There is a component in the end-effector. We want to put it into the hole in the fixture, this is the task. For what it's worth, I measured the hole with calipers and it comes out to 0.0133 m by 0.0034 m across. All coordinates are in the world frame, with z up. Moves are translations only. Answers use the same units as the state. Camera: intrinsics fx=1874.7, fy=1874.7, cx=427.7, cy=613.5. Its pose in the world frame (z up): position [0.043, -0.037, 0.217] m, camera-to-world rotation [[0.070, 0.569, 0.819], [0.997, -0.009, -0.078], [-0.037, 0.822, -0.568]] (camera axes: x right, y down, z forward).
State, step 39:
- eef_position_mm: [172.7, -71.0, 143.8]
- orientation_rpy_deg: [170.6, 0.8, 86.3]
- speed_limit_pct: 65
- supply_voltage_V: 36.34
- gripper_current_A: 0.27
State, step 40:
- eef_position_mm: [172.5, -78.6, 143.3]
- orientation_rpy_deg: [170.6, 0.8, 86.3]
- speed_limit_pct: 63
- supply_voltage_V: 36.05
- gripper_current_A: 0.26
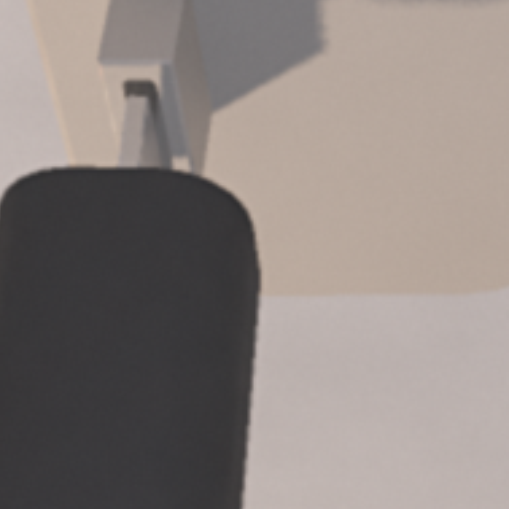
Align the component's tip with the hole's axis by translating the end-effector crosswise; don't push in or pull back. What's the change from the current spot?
[1.5, -0.2, 0.0]
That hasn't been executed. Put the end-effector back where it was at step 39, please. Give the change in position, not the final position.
[0.2, 7.6, 0.5]
